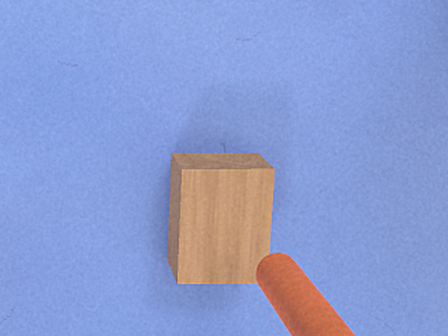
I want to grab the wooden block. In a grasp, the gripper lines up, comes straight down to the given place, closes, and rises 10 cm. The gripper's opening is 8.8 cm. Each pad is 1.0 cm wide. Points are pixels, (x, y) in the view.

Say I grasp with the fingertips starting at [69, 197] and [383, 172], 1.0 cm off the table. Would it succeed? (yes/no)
yes
